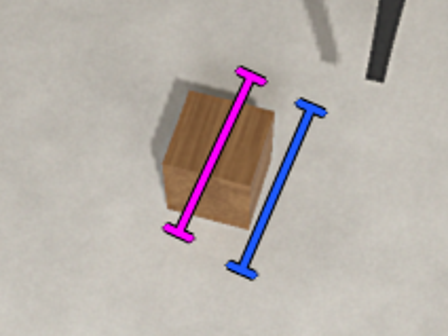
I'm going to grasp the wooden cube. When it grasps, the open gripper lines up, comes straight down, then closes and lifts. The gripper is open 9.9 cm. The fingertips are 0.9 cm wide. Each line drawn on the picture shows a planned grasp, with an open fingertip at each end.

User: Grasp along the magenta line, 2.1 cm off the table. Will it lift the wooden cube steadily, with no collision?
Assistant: Yes.
